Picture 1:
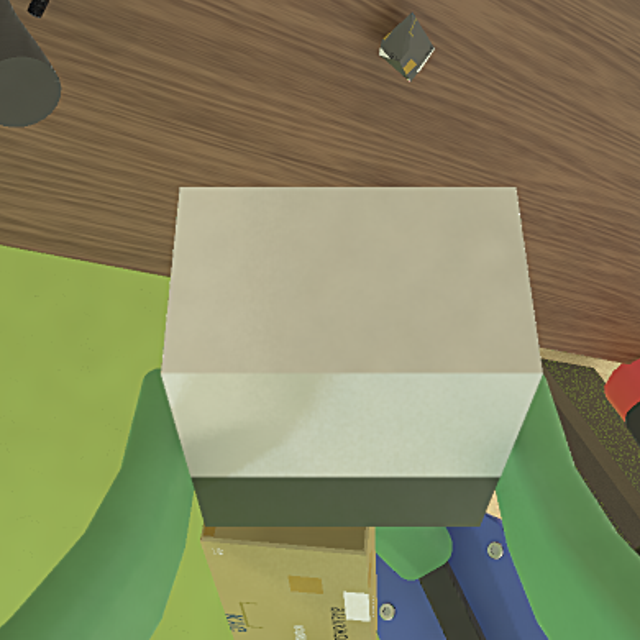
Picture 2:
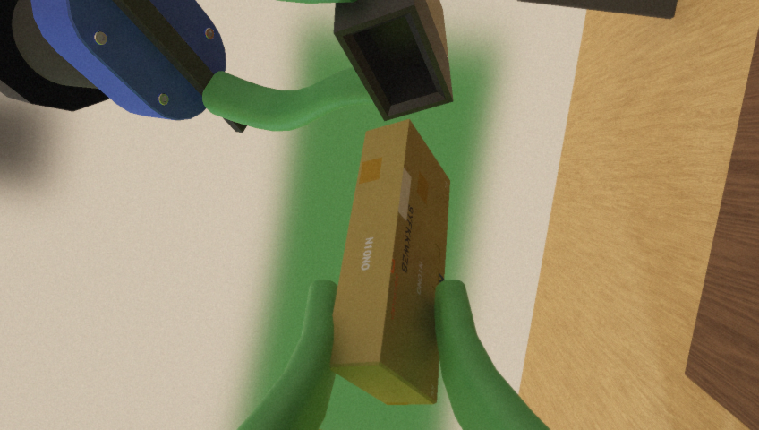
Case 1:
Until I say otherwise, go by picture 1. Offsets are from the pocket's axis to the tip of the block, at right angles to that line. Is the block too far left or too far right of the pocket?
left
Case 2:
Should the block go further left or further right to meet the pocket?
right
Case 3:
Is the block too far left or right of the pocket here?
left
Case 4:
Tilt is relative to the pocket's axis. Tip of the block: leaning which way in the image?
Left
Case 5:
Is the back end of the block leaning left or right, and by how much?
Right, 3°
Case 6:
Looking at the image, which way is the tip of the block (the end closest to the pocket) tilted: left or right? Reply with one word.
left
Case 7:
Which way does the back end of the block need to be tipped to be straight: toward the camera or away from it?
The back end needs to be tipped away from the camera.
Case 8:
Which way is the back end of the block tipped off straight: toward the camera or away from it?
The back end is tipped toward the camera.
